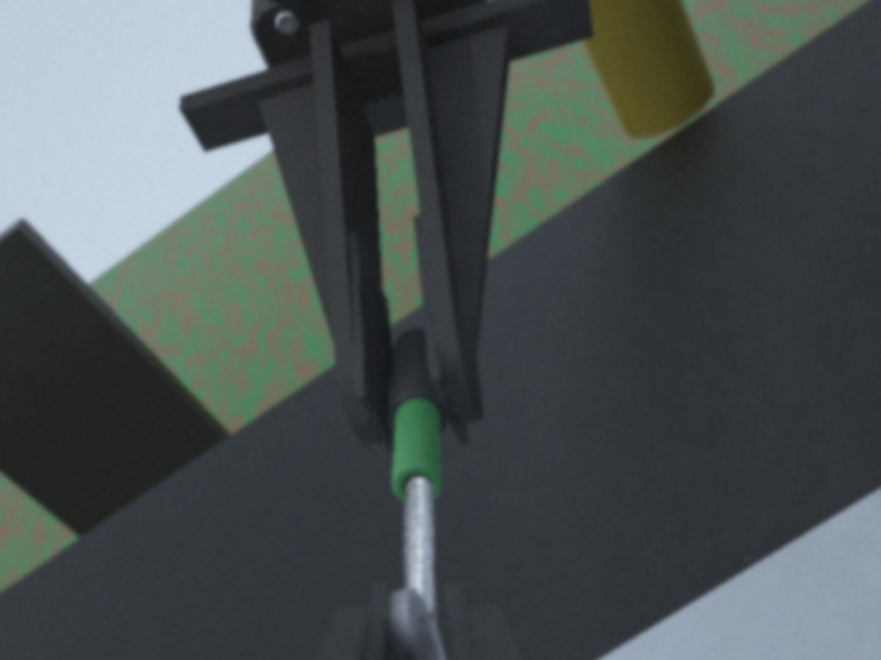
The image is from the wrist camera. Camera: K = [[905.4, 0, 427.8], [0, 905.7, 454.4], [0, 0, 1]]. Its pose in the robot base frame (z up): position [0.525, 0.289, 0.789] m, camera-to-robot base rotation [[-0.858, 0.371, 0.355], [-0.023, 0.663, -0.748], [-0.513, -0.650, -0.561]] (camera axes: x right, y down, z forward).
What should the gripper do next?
Move the gripped bolt 2.0 mm away from the viewer. Then slide it straight in.

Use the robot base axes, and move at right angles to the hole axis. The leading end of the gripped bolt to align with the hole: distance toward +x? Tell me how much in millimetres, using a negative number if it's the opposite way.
+1.3

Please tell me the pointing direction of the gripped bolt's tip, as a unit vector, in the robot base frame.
[0.14, -0.97, -0.18]

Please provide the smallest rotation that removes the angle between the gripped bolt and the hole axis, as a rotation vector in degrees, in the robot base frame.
[0, 0, 0]

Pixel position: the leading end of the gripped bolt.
(419, 488)

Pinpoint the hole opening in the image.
(417, 485)

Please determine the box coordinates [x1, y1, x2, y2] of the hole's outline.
[402, 472, 432, 498]

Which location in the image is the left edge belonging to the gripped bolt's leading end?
(405, 488)

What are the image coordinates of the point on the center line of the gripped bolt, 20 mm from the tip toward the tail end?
(419, 572)

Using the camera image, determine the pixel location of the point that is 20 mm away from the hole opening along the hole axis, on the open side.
(416, 566)

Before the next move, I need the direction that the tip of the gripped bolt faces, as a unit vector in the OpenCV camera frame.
[-0.01, -0.48, 0.88]

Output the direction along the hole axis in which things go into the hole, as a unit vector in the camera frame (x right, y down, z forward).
[-0.01, -0.48, 0.88]

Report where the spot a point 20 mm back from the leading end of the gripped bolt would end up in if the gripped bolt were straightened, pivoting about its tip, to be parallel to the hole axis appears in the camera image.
(419, 572)
